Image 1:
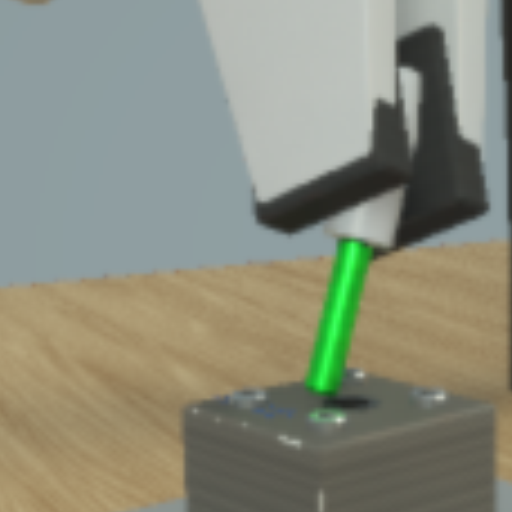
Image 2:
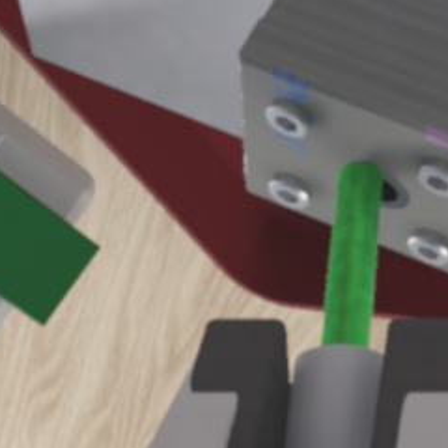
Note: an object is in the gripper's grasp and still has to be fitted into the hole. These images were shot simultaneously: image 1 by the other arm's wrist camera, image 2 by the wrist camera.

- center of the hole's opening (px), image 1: (350, 403)
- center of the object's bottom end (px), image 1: (320, 394)
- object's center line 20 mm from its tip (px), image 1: (361, 223)
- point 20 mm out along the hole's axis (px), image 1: (347, 226)
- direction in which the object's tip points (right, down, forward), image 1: [-0.23, 0.97, -0.09]
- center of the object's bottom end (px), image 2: (361, 168)
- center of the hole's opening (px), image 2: (376, 187)
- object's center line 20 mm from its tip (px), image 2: (341, 389)
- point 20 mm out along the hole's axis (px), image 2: (277, 388)
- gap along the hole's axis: 1 mm
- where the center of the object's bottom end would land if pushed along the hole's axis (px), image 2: (364, 162)
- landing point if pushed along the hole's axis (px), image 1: (320, 399)
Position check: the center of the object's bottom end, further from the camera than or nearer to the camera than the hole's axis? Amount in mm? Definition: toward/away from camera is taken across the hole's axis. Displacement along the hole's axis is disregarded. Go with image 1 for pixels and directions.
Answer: further, 2 mm
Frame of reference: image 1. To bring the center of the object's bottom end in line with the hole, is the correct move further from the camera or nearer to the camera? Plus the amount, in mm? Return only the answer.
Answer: nearer, 2 mm
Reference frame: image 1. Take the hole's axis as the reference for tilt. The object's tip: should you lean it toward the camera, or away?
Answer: away
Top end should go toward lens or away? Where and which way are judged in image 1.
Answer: toward
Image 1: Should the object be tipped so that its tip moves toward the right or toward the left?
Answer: Its tip should move toward the right.
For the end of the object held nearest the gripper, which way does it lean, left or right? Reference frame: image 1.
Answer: right
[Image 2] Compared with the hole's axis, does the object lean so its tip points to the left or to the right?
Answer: left
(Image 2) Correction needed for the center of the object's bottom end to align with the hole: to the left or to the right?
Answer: right
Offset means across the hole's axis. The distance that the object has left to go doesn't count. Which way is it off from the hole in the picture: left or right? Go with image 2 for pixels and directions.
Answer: Left
